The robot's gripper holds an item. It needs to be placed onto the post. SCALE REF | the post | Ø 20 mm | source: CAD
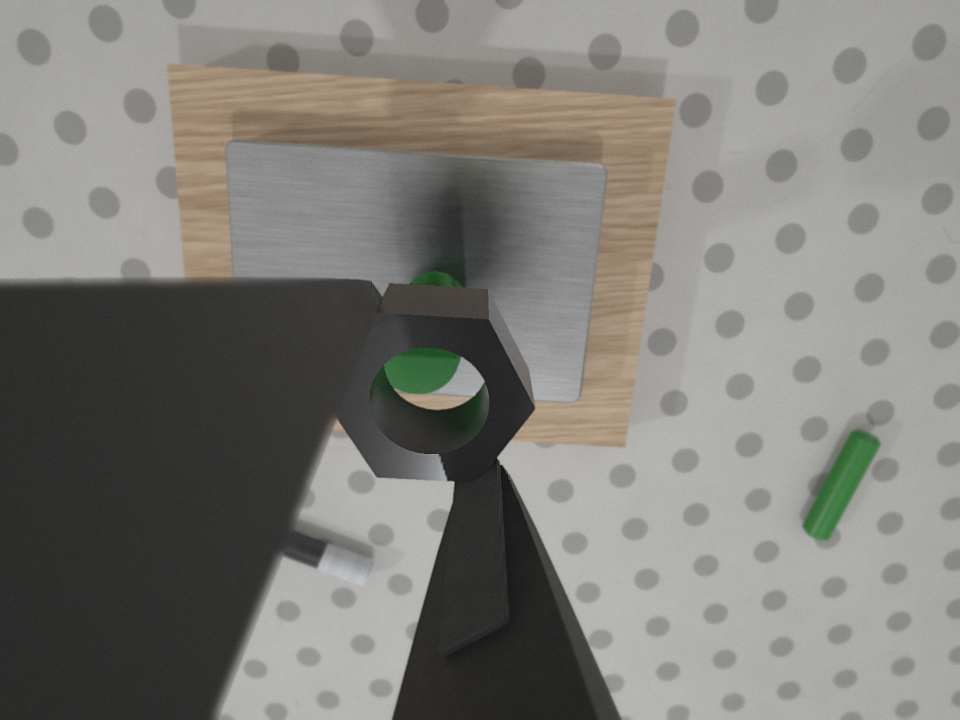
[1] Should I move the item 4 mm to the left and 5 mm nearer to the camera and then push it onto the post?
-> No. That move goes the wrong way. Swing the item's rear end 6° nearer to the camera, pivoting on its leading end. Shift the item 4 mm to the left and 5 mm further from the camera. Then push it straight on.
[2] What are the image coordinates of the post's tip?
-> (416, 355)
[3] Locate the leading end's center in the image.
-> (436, 363)
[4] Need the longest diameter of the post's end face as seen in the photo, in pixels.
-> 81 px
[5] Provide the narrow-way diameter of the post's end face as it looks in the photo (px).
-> 76 px
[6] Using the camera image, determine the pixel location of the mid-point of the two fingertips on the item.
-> (420, 395)
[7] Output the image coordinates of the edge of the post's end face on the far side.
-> (406, 391)
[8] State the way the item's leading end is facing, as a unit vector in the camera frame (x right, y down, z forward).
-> [0.00, -0.40, 0.92]
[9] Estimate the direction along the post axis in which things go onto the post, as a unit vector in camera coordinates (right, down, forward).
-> [0.00, -0.30, 0.95]
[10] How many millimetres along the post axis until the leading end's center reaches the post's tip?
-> 16 mm
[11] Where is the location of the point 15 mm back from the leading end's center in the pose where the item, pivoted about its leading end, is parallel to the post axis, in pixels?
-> (429, 389)
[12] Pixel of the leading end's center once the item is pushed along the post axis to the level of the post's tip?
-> (441, 341)
